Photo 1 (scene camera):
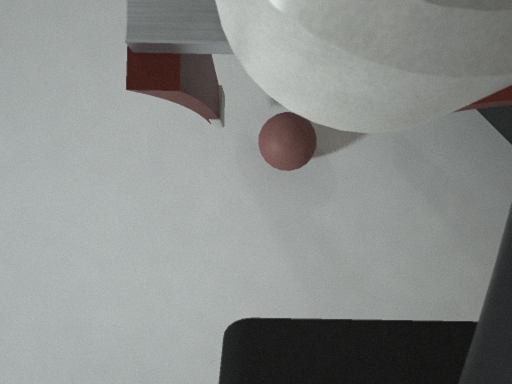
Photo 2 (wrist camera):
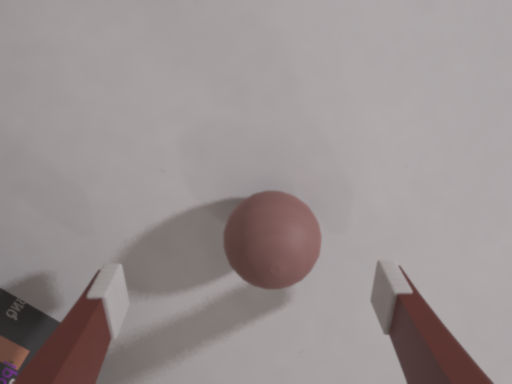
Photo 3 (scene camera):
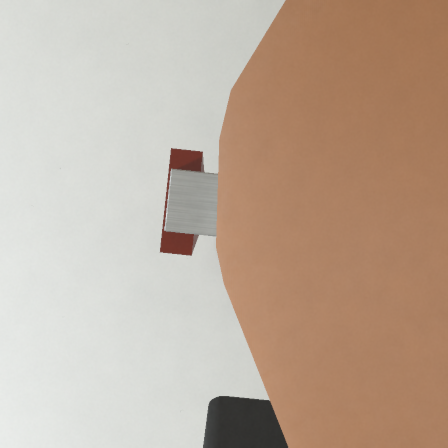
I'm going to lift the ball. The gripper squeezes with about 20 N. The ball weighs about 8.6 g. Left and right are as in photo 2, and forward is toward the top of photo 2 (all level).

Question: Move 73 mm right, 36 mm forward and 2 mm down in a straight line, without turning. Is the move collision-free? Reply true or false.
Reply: false
